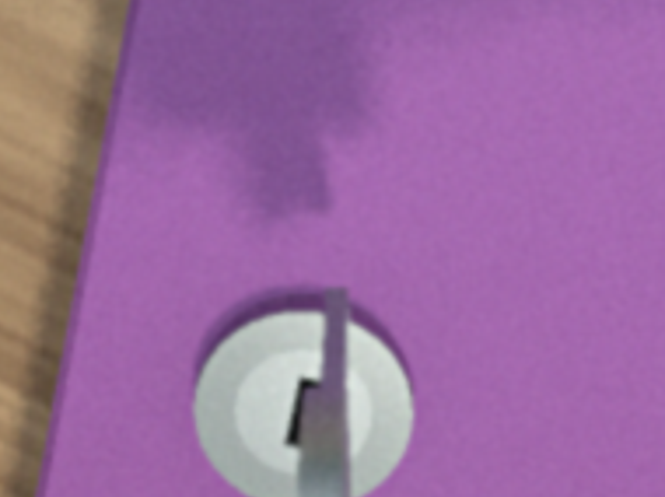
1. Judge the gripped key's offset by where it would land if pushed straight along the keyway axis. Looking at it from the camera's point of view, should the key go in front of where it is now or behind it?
behind
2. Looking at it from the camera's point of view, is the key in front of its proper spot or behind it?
front
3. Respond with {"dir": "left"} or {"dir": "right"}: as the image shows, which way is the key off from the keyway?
{"dir": "right"}
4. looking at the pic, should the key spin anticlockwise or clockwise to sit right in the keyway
clockwise
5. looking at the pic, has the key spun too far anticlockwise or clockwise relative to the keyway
anticlockwise
